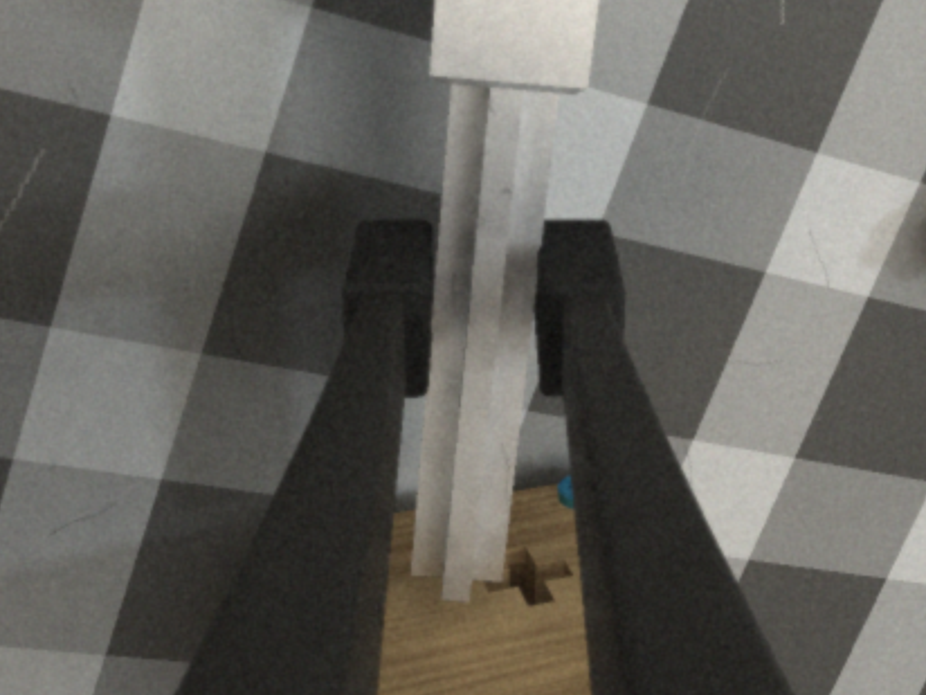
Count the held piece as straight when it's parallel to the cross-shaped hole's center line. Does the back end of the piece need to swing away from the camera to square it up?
Yes
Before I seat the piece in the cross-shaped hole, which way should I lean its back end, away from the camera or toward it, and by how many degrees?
Away from the camera, by 2 degrees.
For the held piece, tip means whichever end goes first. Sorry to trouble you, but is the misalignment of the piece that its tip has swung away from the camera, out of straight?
Yes
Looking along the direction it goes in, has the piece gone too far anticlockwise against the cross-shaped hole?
No
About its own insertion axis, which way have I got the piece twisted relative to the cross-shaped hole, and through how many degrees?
Clockwise, through 17 degrees.
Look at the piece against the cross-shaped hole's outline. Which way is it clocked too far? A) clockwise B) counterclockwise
A
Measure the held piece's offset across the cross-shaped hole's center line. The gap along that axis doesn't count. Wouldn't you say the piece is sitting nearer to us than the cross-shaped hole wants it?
Yes
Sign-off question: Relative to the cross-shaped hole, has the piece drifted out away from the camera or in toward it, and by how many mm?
In toward the camera, 3.9 mm
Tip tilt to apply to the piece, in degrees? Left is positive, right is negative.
-5°
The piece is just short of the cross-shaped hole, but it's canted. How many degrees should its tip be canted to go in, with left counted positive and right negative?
-5°
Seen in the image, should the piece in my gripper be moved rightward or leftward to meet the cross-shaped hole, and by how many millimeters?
Rightward, 8.1 mm
